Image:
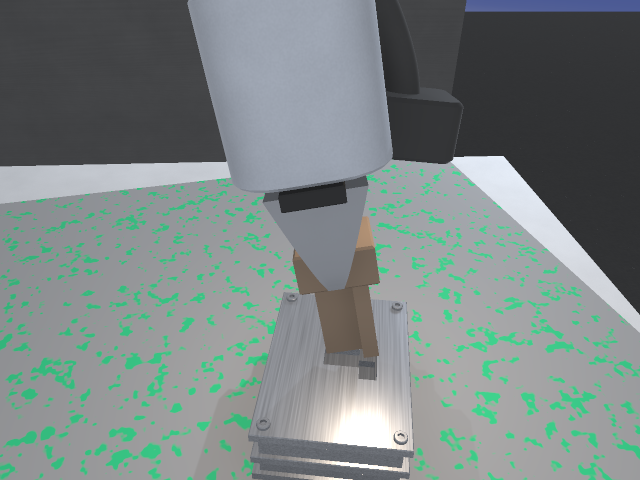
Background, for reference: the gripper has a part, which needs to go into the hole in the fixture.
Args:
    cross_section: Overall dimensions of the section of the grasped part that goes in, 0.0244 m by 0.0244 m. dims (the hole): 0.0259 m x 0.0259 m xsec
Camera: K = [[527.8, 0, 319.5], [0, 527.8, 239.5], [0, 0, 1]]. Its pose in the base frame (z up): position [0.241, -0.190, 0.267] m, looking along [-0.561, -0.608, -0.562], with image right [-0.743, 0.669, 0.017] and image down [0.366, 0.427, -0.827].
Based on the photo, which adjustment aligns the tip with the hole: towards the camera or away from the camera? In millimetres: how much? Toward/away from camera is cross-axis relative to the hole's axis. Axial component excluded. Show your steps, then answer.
Tip at (351,343), hole at (350,357)
Gap along the axis ≈ 9.2 mm
Pushed straight in, it lands at (350,357)
Its miss has a component of 0.4 px away from the camera
Scale that way ≈ 1.51 px/mm
Offset = 0.4 / 1.51 = 0.3 mm
So: towards, 0.3 mm

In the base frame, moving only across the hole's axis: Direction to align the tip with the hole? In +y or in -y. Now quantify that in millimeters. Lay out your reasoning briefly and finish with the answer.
Move right ≈ 0.0 mm, along [-0.67, 0.74, 0.00]
Move away from the camera ≈ -0.2 mm, along [-0.74, -0.67, 0.00]
y: 0.0 × 0.74 + -0.2 × -0.67 = 0.1 mm
So: +y, 0.1 mm

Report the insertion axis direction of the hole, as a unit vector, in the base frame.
[0.00, 0.00, -1.00]

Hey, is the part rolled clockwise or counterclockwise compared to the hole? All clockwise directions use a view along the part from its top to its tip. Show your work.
Across its tip, its midline runs from (326,347) to (376,340)
Matched to the hole, that would run from (326,345) to (376,341)
So it's rolled about 6° counterclockwise
So: counterclockwise

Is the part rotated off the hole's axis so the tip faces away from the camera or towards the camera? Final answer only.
towards

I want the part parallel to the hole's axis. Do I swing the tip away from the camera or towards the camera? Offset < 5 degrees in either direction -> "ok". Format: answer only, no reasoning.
away

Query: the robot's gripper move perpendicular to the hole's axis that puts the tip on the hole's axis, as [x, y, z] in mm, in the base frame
[0.2, 0.2, 0.0]

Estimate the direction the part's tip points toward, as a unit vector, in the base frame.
[-0.02, 0.25, -0.97]
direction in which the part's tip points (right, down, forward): [0.17, 0.90, 0.41]
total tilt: 15 degrees
